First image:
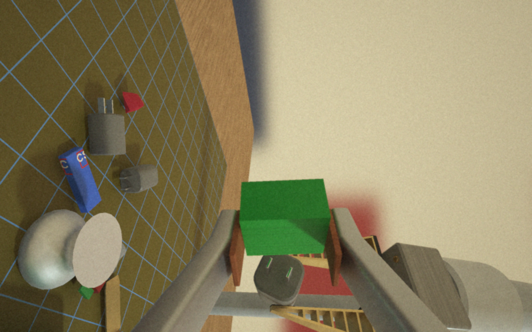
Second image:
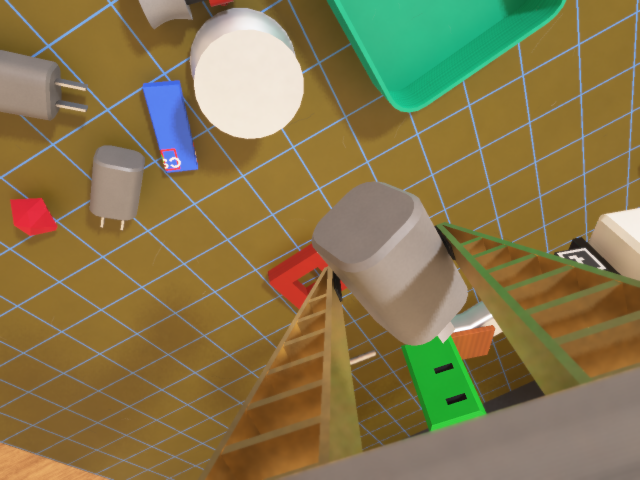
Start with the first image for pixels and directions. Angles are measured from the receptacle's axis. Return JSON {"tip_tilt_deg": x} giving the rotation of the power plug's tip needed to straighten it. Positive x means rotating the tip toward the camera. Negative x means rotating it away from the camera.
{"tip_tilt_deg": -9}

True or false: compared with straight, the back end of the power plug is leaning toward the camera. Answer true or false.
false

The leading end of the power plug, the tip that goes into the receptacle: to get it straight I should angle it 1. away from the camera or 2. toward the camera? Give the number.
1

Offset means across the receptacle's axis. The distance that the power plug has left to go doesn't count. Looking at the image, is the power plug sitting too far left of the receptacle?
Yes

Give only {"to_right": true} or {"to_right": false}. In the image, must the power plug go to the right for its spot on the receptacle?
{"to_right": true}

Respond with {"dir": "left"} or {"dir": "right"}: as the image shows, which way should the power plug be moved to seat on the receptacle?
{"dir": "right"}

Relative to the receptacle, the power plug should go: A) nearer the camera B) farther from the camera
B

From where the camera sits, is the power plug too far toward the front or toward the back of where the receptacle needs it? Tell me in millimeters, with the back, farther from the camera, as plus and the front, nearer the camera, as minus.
-2.5 mm
